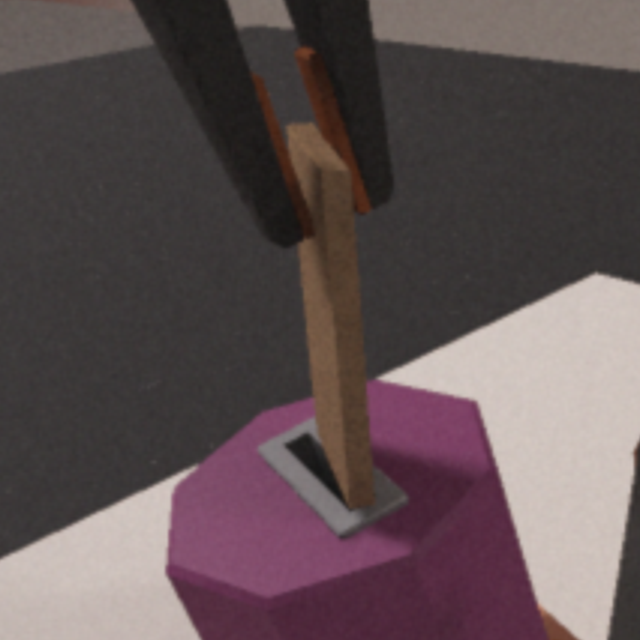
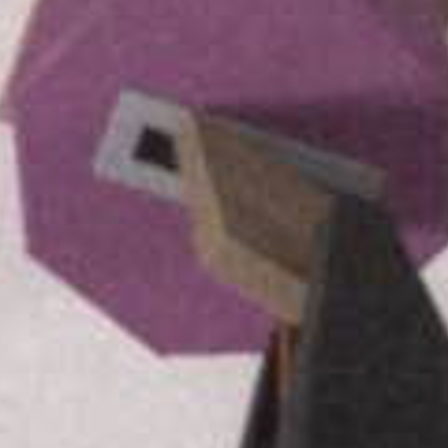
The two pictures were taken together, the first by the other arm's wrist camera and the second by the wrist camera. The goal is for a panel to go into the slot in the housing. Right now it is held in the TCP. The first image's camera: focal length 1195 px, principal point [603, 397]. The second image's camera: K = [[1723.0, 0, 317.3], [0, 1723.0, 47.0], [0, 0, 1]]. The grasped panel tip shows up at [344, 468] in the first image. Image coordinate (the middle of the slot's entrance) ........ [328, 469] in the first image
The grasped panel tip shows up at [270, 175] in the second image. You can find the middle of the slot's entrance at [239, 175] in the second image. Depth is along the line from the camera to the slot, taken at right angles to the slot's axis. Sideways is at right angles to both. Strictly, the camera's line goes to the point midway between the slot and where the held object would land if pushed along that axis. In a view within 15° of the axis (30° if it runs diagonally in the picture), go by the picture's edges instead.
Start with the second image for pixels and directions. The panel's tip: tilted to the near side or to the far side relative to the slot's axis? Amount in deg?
13 degrees to the far side
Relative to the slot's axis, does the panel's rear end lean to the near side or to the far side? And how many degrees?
13 degrees to the near side
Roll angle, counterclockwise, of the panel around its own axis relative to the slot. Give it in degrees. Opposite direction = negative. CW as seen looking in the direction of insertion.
-13
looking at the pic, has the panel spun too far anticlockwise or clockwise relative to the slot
clockwise
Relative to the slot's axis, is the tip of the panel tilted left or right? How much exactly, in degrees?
6 degrees left
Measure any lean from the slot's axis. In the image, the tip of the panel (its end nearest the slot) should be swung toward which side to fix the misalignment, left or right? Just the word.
right
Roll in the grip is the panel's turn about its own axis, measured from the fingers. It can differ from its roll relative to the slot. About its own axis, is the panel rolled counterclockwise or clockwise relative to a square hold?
clockwise
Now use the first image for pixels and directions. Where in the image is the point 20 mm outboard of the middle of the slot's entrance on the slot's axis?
[286, 366]
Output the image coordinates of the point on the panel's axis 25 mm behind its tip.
[332, 321]
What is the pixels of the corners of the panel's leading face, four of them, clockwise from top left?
[317, 434], [340, 430], [375, 505], [349, 510]
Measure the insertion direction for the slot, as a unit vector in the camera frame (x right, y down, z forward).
[0.18, 0.81, 0.57]
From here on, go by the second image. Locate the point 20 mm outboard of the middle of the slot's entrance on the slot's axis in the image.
[236, 261]
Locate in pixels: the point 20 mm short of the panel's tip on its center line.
[289, 222]
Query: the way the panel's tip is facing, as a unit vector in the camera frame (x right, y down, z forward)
[-0.13, -0.17, 0.98]
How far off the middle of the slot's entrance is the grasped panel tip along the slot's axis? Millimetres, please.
1.0 mm
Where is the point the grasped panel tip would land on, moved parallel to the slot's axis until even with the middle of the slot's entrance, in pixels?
[270, 171]
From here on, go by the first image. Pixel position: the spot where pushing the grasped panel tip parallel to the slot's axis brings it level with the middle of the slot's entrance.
[346, 472]
